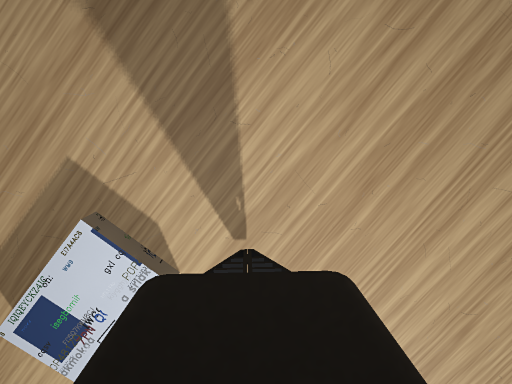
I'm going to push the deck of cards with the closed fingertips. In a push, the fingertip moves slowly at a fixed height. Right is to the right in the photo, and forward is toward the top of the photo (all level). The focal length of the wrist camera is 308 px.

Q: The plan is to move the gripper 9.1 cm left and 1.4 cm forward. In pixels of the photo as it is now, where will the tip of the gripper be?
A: [79, 235]

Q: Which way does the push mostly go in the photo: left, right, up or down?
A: left

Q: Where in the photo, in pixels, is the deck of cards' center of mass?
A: [91, 301]

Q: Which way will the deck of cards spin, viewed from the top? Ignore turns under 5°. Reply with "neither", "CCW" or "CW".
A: CCW

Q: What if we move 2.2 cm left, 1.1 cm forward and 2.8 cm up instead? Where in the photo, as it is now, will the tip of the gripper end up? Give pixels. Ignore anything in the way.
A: [200, 260]

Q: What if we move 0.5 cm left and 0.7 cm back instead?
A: [238, 269]
